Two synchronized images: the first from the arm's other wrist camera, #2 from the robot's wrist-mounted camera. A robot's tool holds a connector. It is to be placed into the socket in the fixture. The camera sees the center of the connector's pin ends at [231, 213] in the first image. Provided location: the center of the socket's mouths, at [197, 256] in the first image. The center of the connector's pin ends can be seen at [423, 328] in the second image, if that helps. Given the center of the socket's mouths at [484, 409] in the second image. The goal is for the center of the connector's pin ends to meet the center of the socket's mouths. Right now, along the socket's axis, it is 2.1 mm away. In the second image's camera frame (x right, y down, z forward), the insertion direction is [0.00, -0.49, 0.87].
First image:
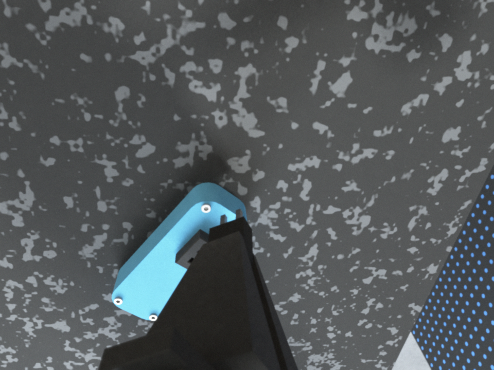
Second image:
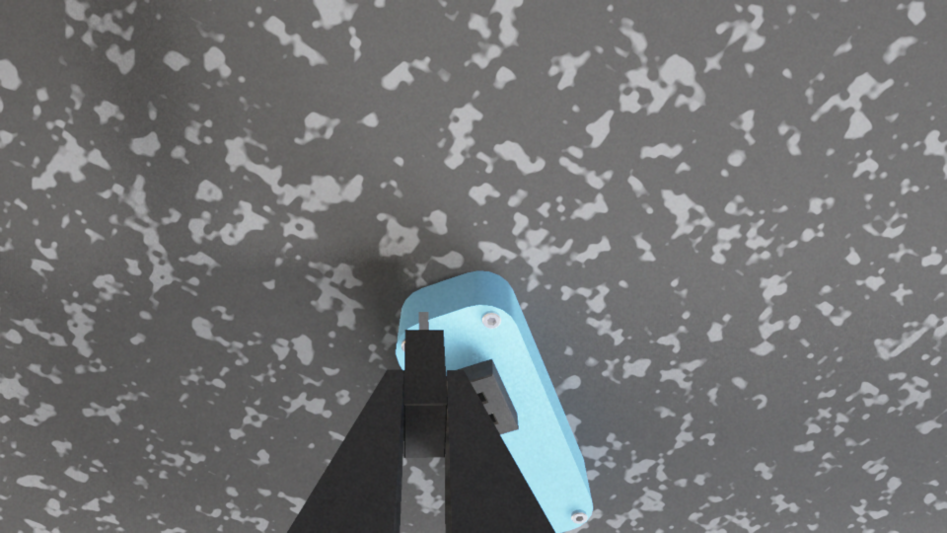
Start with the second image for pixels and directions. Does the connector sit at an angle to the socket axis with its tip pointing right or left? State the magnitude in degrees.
3° left

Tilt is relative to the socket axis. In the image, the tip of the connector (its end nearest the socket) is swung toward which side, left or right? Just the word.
left

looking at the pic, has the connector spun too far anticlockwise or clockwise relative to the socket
clockwise

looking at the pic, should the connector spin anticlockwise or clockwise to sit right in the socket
anticlockwise

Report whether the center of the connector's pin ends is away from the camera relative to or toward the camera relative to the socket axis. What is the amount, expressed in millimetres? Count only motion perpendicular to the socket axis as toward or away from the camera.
27.9 mm toward

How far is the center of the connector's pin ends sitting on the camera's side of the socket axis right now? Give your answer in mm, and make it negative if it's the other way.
27.9

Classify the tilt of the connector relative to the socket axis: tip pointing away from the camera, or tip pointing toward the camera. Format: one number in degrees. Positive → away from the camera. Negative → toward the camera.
-7

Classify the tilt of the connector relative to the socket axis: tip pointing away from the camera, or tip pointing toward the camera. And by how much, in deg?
7° toward
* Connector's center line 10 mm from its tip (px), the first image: [230, 228]
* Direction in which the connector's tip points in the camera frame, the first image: [-0.02, -0.59, 0.80]
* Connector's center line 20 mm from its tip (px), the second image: [424, 385]
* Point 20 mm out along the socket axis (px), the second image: [485, 463]
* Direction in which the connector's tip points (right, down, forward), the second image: [-0.06, -0.59, 0.81]
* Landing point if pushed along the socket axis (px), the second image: [423, 323]
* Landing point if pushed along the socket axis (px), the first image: [231, 211]
